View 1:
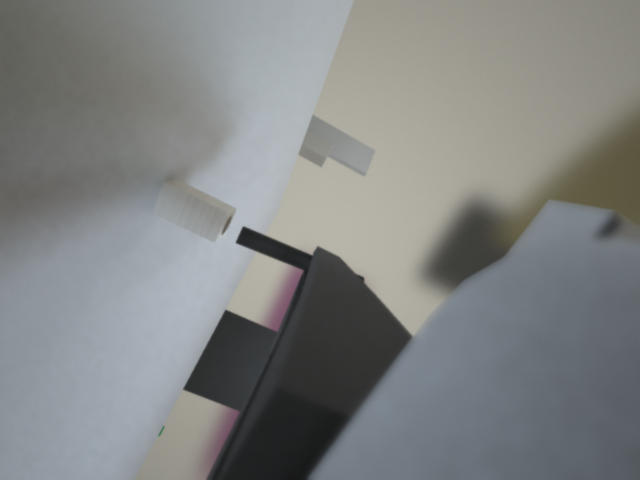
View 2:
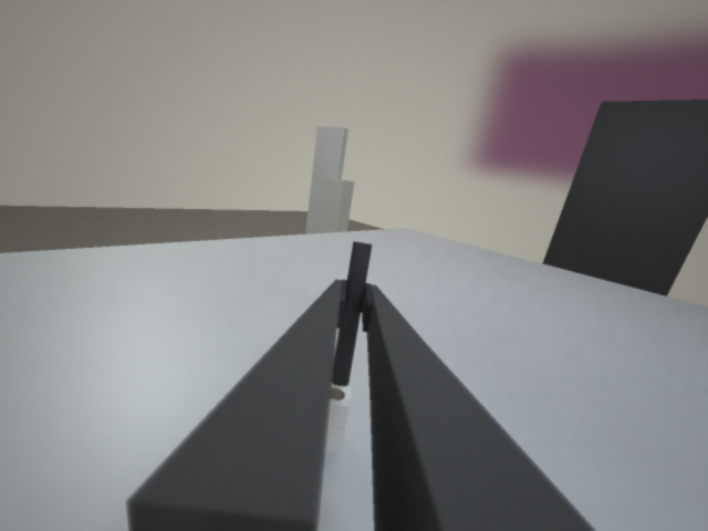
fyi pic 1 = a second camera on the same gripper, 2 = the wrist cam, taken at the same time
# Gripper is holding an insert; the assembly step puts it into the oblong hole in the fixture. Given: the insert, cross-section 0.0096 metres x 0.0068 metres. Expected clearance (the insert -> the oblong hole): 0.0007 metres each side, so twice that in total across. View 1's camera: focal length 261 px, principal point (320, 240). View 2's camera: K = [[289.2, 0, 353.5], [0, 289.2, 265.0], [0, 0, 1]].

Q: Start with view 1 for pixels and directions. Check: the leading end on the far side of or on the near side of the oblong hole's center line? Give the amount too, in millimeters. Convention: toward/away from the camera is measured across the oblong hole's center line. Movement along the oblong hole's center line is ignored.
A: 0.7 mm to the far side

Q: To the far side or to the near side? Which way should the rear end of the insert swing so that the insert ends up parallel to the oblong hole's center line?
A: Near side

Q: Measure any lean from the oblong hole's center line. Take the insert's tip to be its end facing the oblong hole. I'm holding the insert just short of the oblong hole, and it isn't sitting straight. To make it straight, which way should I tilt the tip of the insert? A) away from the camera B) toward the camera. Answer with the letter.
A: A

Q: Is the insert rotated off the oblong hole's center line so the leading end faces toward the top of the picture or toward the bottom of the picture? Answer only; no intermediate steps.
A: Down

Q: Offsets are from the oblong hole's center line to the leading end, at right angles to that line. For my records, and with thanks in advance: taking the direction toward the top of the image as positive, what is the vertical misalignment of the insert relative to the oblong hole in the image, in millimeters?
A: -1.4 mm
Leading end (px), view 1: (239, 234)
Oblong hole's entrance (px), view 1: (226, 225)
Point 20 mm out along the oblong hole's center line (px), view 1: (263, 243)
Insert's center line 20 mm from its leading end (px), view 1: (276, 249)
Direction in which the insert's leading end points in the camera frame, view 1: [-0.87, -0.39, -0.30]
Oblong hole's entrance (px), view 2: (334, 394)
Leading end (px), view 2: (339, 382)
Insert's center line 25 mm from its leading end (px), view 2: (347, 336)
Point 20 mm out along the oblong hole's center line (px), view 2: (340, 361)
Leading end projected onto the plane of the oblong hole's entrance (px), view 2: (337, 394)
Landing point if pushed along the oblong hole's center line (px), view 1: (225, 228)

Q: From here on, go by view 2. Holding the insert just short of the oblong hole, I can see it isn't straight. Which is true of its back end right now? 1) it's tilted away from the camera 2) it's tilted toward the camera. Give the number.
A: 1

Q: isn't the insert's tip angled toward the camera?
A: yes
